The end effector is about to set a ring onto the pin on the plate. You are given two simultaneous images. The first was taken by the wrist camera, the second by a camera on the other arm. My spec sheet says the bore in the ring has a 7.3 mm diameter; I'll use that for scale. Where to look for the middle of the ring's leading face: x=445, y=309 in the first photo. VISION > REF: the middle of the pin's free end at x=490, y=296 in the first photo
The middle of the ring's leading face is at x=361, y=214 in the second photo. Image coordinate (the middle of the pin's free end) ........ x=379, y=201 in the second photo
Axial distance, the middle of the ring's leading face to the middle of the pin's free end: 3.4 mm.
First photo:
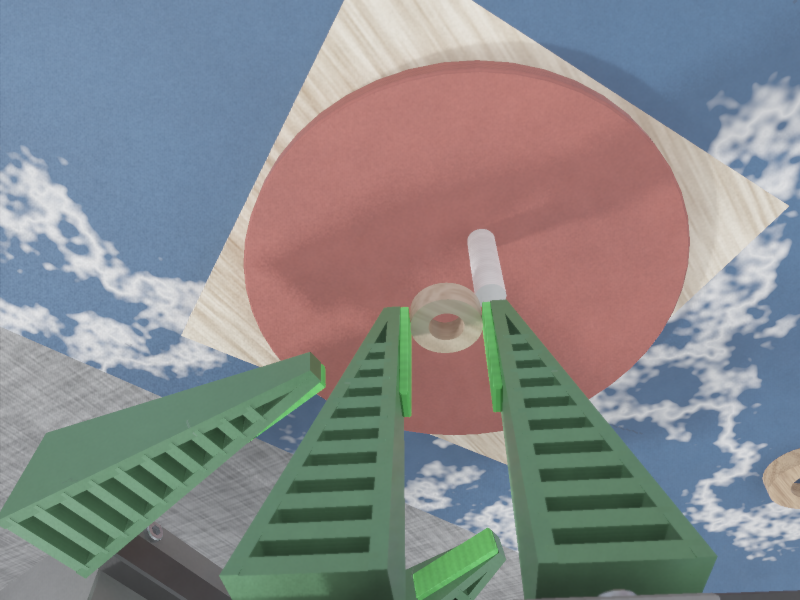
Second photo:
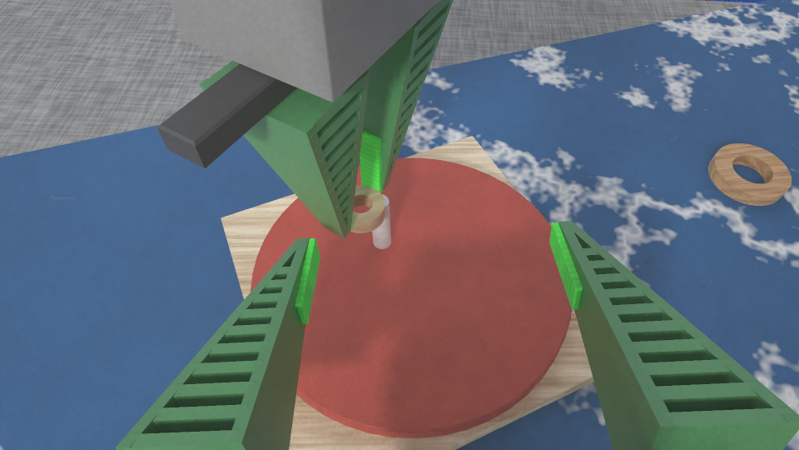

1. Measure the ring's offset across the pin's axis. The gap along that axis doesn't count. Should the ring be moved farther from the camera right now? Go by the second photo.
Yes
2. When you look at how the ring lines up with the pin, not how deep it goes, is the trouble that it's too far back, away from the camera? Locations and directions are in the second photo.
No
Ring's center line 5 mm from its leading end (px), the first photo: x=446, y=325
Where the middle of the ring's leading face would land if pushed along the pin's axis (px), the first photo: x=444, y=299
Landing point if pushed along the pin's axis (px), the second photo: x=362, y=221
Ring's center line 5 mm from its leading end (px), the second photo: x=361, y=204
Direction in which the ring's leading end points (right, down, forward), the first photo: [0.01, -0.64, 0.77]
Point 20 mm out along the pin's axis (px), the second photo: x=375, y=157
